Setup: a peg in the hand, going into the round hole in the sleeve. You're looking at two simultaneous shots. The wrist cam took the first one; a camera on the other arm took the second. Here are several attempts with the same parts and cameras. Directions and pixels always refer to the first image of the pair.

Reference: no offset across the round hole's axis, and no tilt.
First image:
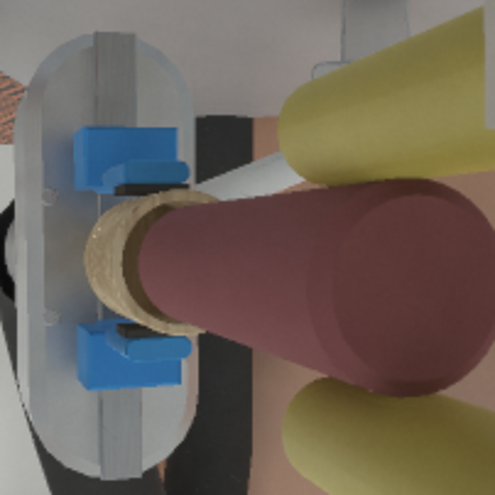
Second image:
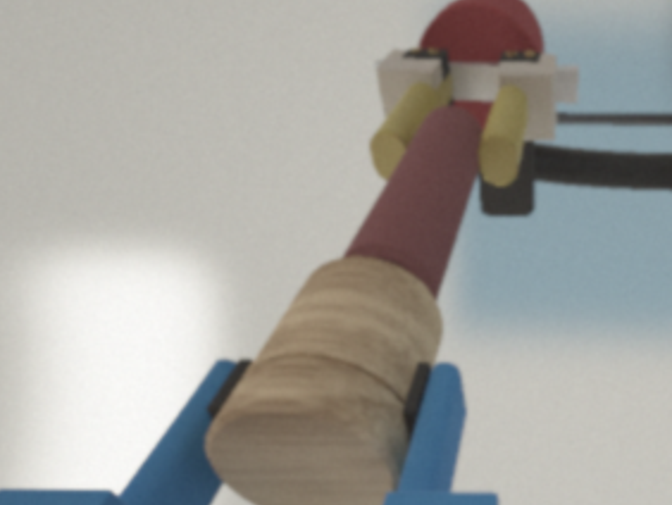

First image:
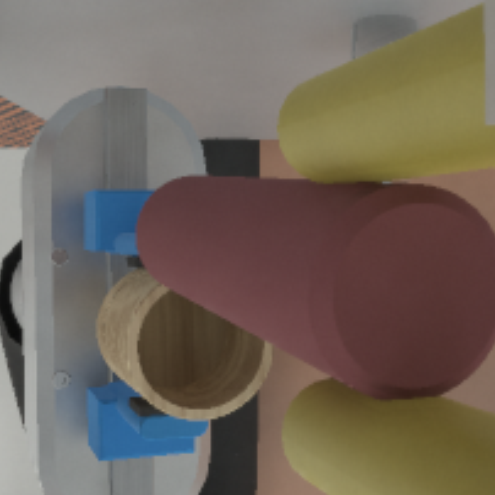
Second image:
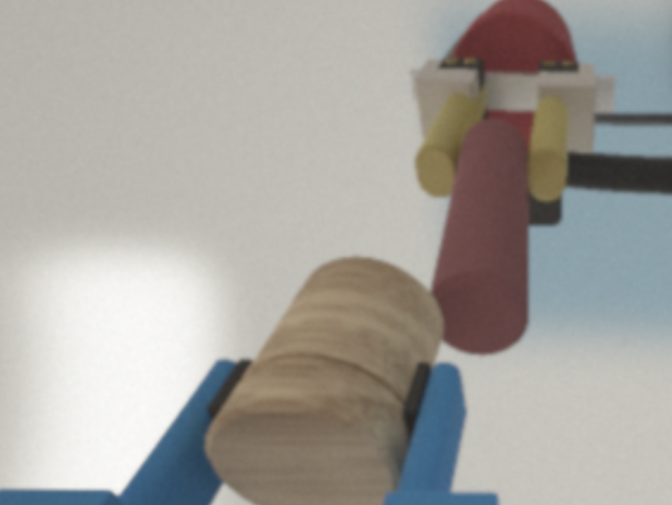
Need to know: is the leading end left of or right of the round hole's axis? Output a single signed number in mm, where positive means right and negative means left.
-2.5

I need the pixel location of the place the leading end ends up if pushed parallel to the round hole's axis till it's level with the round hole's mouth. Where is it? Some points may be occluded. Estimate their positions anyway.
[190, 234]

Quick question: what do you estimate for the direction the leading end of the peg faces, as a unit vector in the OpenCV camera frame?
[-0.37, -0.07, 0.93]

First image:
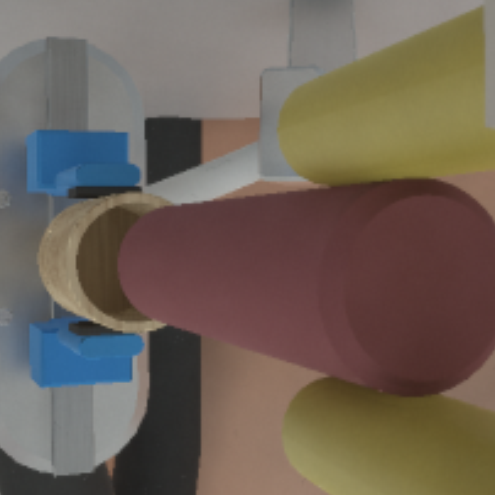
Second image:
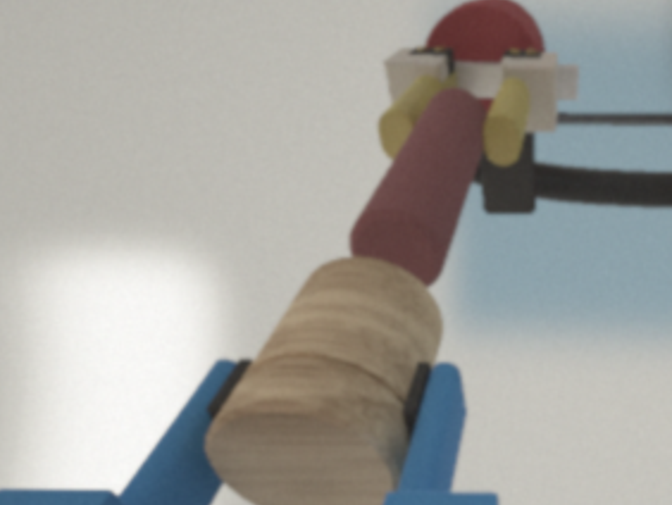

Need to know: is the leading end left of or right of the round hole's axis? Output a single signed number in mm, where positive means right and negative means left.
2.5

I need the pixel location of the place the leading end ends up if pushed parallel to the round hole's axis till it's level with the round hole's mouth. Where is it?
[148, 261]

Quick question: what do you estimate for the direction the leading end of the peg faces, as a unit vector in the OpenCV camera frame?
[-0.41, 0.00, 0.91]
